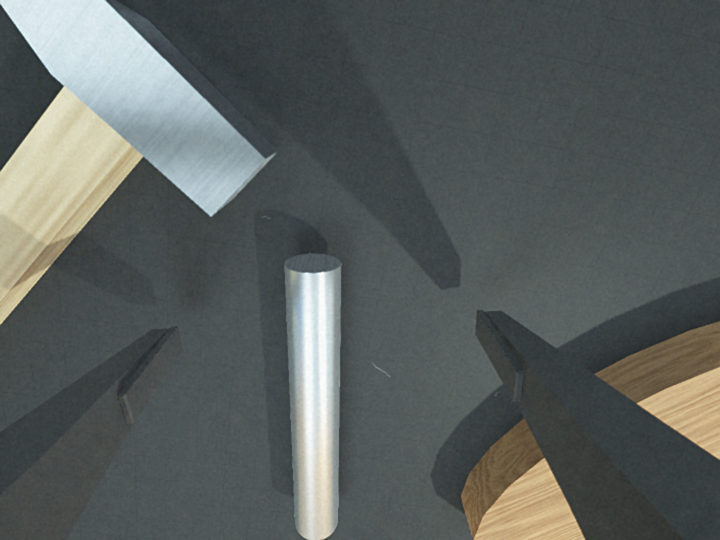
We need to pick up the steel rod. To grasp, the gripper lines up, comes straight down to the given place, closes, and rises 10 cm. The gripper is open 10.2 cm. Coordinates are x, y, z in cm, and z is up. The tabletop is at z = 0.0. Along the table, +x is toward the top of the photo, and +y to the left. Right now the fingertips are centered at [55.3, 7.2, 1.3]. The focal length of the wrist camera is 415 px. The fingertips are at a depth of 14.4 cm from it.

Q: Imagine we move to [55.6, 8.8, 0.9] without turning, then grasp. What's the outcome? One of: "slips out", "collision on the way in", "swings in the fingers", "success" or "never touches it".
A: success

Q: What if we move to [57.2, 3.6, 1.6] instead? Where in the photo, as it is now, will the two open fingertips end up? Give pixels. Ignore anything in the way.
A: [281, 289] and [592, 273]
